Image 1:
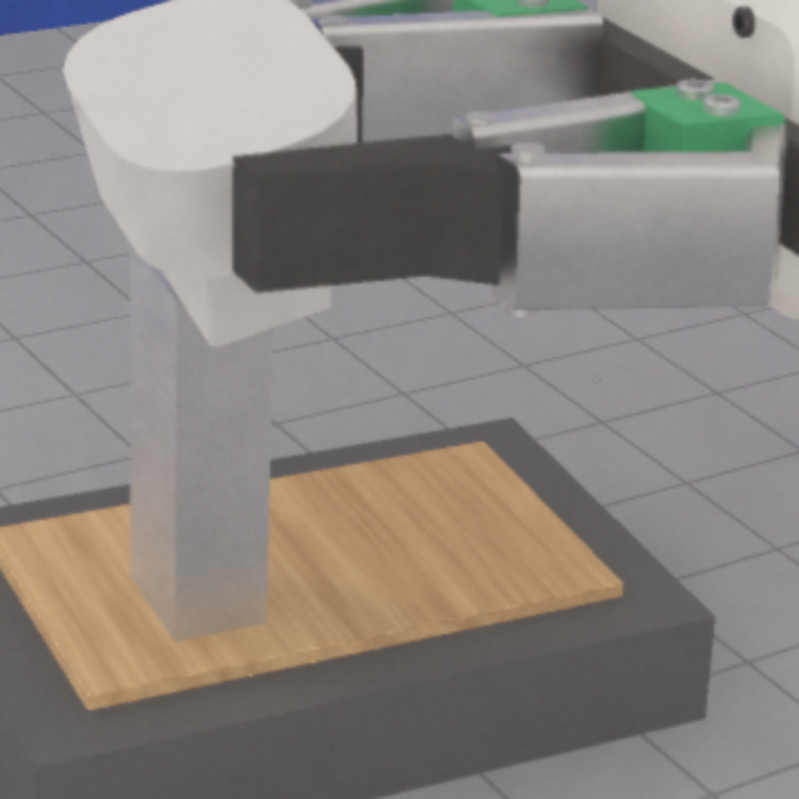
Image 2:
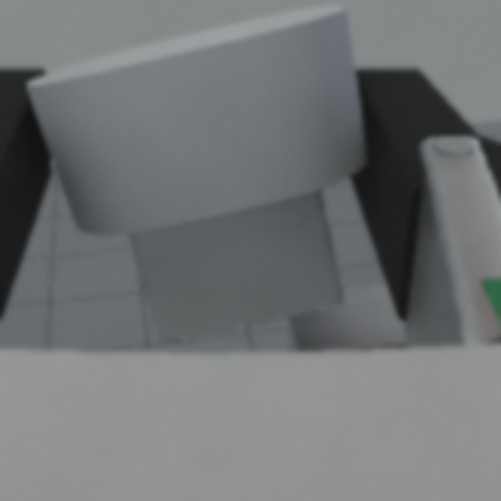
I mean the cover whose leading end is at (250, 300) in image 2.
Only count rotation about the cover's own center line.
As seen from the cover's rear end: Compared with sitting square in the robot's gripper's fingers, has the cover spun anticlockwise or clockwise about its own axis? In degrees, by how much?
Clockwise, 2.0°
